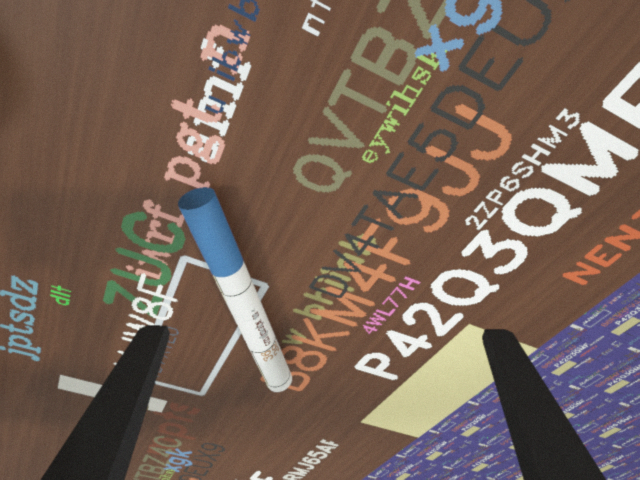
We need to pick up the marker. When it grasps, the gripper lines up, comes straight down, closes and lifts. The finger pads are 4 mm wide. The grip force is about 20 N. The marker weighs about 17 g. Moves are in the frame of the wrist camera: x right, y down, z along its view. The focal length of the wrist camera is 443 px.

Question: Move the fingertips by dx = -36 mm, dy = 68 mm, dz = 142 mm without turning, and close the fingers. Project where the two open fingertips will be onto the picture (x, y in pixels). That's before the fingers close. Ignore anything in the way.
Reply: (190, 396) and (331, 398)

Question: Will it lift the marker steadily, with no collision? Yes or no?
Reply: No
